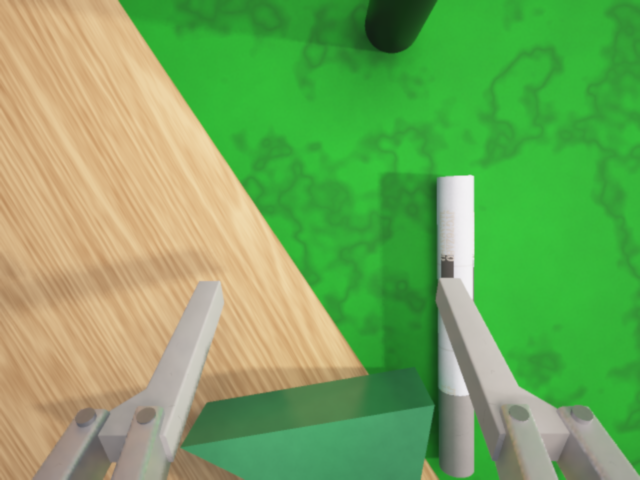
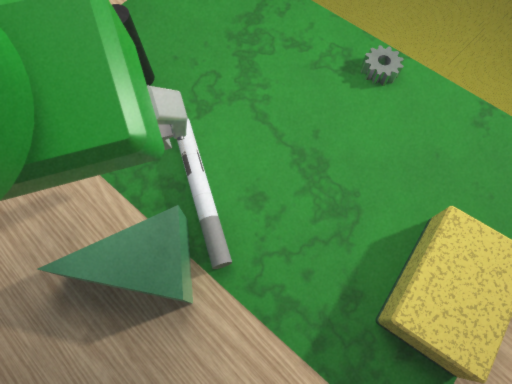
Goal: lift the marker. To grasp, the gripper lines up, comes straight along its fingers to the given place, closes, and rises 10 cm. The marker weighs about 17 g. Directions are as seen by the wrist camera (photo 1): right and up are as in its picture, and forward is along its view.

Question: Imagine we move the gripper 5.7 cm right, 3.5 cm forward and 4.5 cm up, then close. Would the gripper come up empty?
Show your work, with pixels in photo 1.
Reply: Open fingertips: (363, 185) and (540, 182)
Their height above the table: 0.8 cm
Way in: clear.
The fingers overlap it by 1.1 cm from their tips.
Width at the pads: 1.5 cm
Once gripped, the pads press on it head-on.
Weight: about 17 g
Center of mass: (455, 327)
The pads can hold that.
Answer: No.
